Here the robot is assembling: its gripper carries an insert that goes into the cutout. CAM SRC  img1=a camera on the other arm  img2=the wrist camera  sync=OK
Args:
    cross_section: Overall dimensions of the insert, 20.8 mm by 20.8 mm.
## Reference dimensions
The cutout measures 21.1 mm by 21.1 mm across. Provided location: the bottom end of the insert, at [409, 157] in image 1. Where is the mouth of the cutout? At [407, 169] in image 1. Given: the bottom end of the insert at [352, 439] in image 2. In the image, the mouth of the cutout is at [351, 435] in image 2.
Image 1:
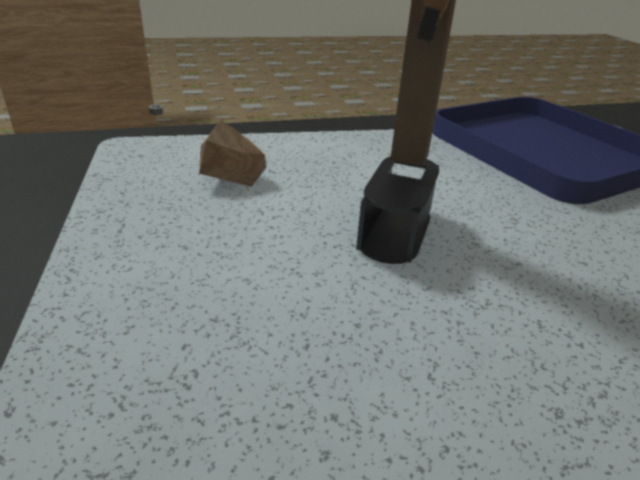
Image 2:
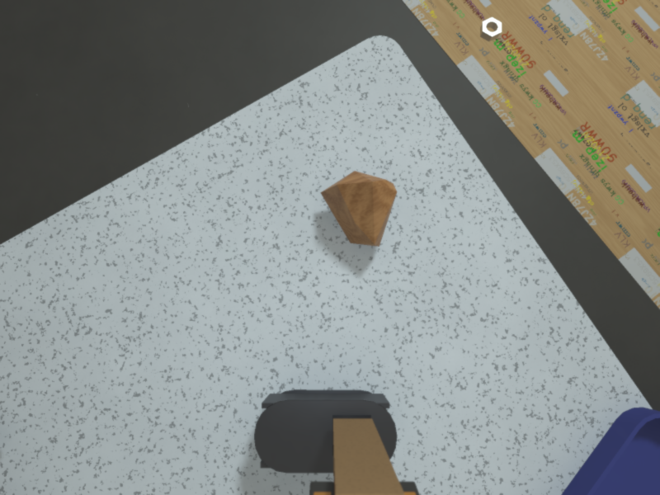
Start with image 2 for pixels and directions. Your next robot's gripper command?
It's lined up and straight, so guide it straight in.
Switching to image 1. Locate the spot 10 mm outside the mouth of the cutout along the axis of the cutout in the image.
[409, 155]
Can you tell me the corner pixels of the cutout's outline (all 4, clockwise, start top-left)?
[395, 160], [426, 166], [420, 179], [387, 172]
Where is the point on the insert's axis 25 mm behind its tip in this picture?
[415, 119]
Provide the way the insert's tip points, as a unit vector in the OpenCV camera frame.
[-0.05, 0.84, 0.54]
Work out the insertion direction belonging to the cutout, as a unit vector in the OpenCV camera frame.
[-0.05, 0.84, 0.55]
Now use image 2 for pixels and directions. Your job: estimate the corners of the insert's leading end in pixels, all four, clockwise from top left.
[333, 418], [372, 418], [372, 460], [333, 460]
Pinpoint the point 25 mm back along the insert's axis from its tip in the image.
[355, 452]
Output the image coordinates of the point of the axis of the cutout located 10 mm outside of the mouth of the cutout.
[352, 439]
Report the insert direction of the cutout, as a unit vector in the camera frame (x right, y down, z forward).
[0.01, 0.16, 0.99]
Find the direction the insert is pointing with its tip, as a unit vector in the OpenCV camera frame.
[0.00, 0.16, 0.99]
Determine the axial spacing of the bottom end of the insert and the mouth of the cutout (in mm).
8
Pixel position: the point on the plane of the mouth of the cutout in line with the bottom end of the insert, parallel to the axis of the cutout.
[352, 435]
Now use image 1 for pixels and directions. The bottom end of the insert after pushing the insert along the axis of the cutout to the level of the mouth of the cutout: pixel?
[407, 169]
